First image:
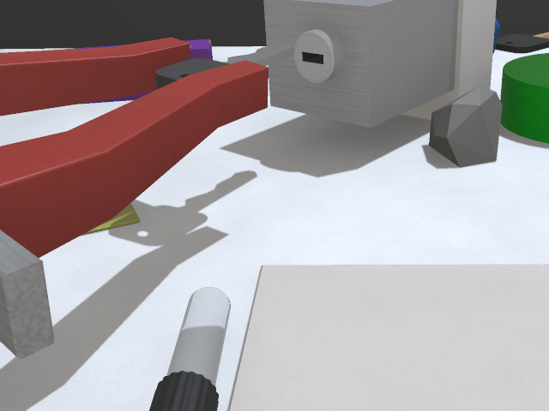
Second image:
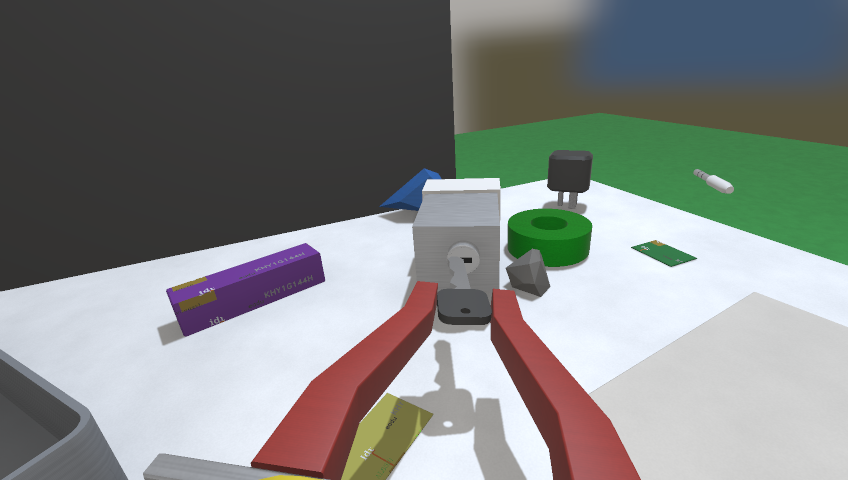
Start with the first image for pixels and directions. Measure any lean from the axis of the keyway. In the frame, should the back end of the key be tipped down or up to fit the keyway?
up
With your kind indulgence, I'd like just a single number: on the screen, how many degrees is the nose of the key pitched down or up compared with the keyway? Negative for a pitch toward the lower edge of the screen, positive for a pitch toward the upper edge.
+2°
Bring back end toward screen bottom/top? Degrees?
Toward screen top, 2°
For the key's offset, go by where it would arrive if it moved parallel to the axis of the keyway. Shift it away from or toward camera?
Toward
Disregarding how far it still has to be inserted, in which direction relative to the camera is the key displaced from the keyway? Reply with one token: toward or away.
away
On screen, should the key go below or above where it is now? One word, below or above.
below
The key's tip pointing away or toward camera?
away
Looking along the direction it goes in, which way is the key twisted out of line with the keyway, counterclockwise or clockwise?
It's twisted 6° clockwise out of line.
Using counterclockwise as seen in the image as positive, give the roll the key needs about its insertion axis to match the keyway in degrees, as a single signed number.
6
